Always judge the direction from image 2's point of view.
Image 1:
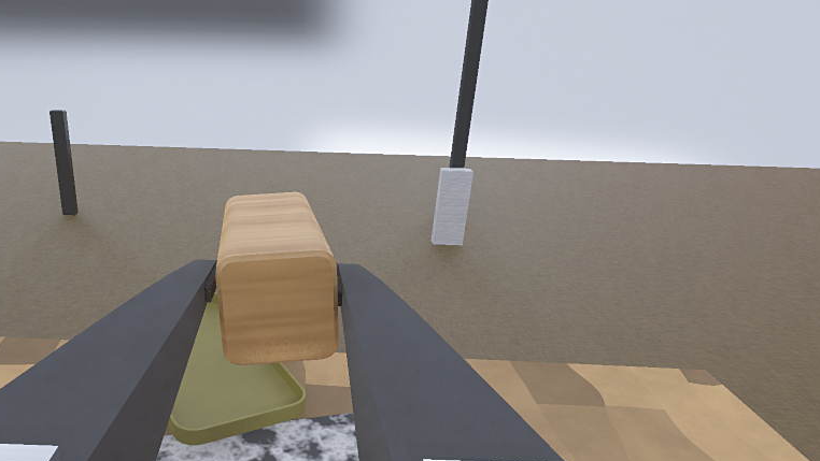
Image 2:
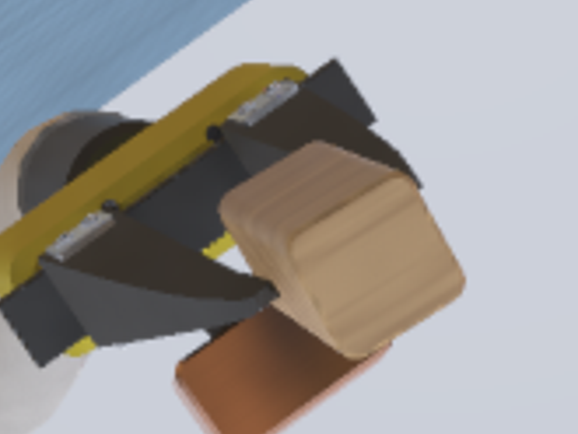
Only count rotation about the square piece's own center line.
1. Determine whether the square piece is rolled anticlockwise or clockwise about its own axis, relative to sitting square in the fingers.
clockwise
